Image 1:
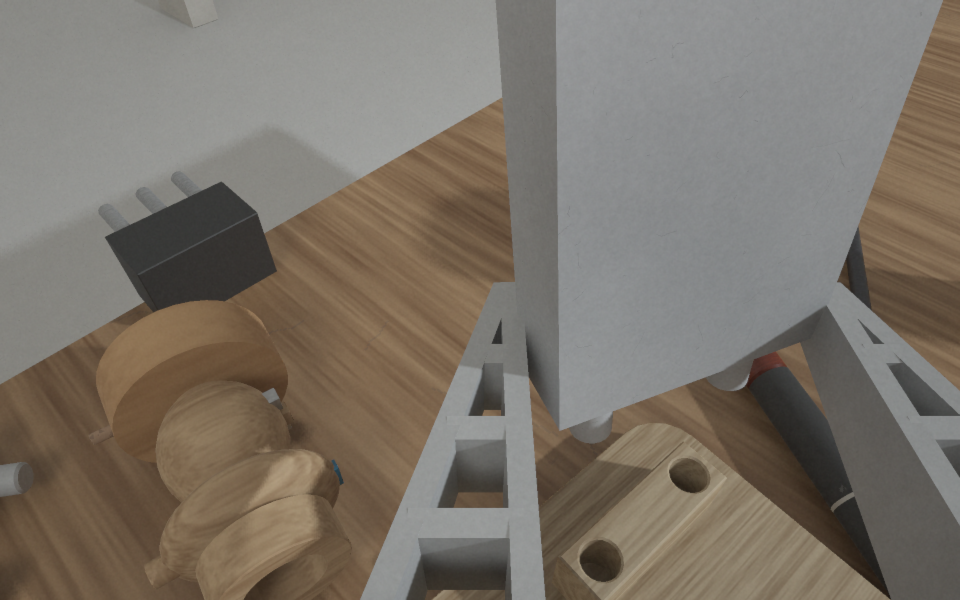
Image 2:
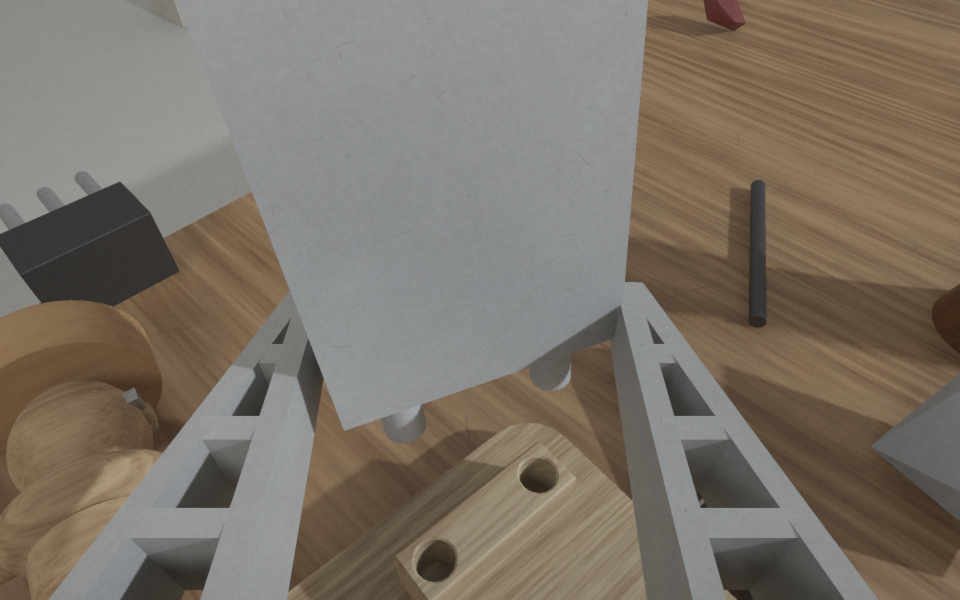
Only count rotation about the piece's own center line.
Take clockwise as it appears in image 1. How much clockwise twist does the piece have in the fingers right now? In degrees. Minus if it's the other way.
-20.2

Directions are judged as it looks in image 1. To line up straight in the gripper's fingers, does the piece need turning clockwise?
Yes

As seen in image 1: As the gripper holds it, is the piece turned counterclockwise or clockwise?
Counterclockwise

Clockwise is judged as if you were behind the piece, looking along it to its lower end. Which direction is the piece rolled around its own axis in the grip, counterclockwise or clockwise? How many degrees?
20.2° counterclockwise
